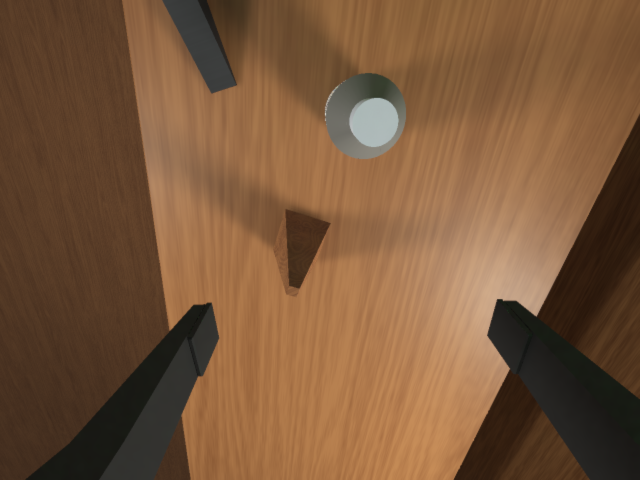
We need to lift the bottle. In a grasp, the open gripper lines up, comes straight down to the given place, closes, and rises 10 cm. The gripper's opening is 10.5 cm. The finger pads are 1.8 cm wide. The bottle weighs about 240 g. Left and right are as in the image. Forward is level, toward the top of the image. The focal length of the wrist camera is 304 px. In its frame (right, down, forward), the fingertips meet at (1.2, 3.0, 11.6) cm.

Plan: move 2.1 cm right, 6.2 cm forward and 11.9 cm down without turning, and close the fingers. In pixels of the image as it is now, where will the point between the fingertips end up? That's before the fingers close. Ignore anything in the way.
(372, 121)

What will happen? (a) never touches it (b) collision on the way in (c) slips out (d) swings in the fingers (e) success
e
